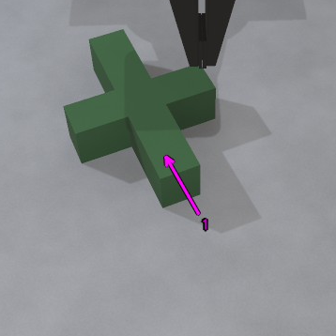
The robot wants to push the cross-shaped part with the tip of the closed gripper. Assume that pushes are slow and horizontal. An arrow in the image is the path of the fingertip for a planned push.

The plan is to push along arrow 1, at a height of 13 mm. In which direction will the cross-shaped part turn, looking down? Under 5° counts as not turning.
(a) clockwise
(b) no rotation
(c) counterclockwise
b
